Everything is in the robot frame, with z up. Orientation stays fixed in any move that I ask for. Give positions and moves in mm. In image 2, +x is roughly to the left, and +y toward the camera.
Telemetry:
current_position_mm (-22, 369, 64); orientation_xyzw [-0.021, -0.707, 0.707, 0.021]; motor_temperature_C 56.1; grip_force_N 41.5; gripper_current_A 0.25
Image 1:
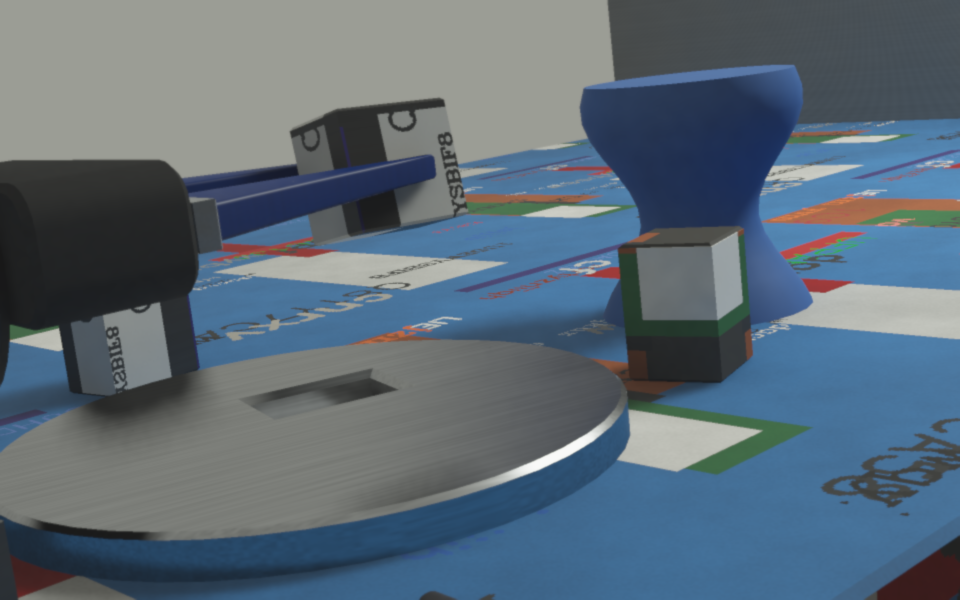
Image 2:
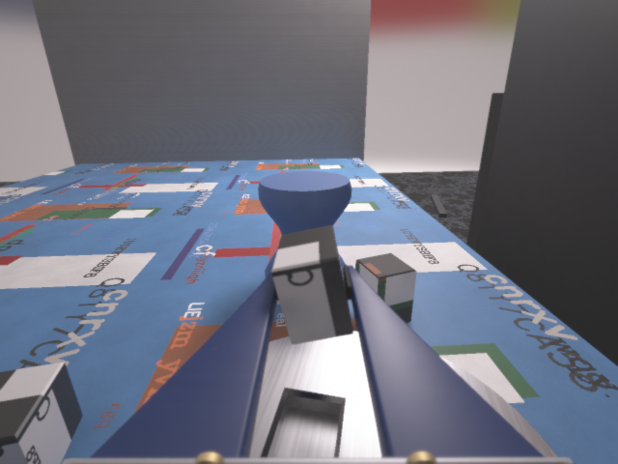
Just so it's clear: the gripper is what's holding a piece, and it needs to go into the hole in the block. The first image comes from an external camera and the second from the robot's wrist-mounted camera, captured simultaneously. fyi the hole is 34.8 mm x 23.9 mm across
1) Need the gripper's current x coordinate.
-22 mm
